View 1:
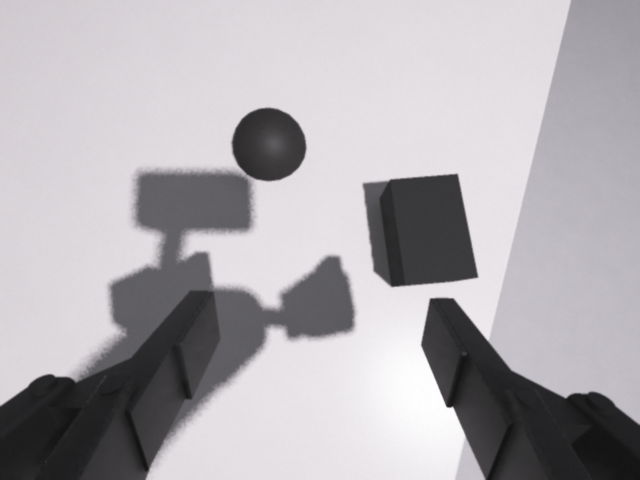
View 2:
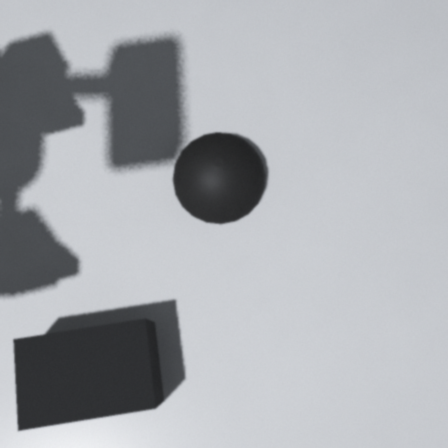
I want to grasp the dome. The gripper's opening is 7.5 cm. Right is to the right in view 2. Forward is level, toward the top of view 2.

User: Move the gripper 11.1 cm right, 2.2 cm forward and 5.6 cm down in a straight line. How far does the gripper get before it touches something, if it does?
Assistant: All the way
